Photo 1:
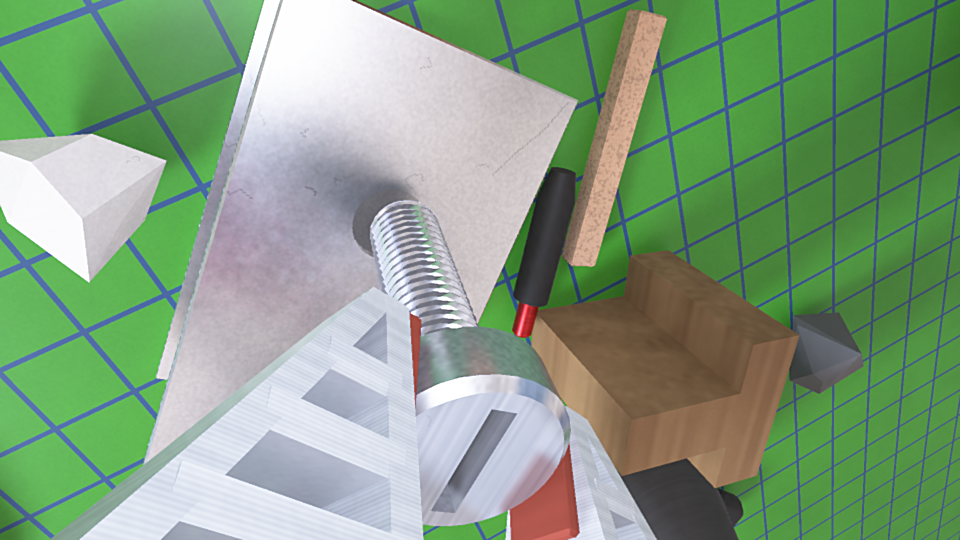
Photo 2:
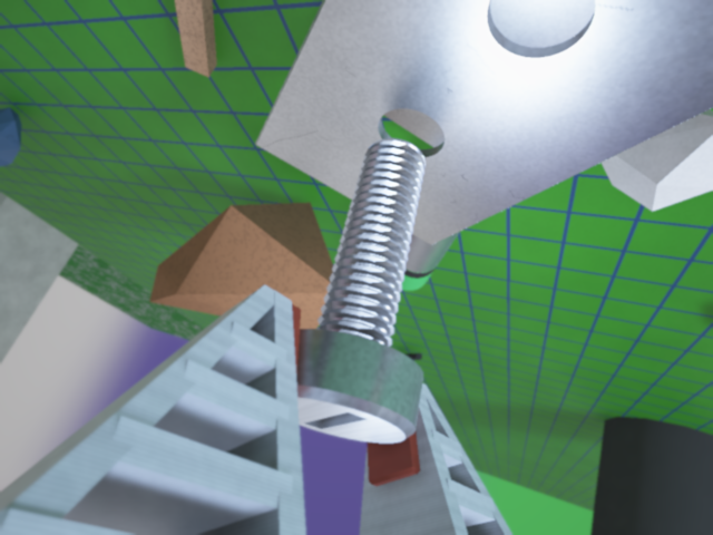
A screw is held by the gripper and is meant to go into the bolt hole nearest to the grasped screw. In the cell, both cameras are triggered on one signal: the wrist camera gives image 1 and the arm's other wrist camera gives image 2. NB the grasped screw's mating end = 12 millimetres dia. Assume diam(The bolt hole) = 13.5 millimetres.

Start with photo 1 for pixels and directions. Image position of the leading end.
(404, 229)
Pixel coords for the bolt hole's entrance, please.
(389, 225)
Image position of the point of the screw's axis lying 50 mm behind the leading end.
(471, 461)
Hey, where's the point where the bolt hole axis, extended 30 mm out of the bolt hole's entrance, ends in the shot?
(440, 303)
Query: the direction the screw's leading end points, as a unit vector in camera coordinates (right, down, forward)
[-0.24, -0.54, 0.81]
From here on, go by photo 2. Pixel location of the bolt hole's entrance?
(410, 134)
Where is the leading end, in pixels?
(394, 159)
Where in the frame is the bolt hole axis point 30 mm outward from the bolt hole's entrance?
(360, 267)
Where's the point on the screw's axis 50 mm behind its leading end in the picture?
(333, 419)
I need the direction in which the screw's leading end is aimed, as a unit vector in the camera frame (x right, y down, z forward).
[0.23, -0.84, 0.49]
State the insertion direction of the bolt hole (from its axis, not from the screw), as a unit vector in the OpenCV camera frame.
[0.34, -0.87, 0.37]
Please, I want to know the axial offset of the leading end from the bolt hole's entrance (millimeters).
5.8 mm
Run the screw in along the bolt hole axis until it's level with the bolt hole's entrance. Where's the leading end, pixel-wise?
(403, 137)
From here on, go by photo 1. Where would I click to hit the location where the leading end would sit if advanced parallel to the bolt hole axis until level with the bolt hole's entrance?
(396, 217)
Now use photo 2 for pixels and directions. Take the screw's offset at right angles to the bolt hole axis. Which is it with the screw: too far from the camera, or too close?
Too far from the camera, 1.4 mm.
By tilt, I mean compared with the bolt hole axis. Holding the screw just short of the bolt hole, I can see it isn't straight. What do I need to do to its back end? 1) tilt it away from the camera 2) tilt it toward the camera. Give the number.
1
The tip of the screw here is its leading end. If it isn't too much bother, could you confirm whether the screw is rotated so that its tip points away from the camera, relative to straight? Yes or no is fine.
Yes
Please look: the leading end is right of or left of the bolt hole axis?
Left
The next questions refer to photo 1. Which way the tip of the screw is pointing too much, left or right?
It points too much to the right.
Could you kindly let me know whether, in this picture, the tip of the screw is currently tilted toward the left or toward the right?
The tip is tilted toward the right.
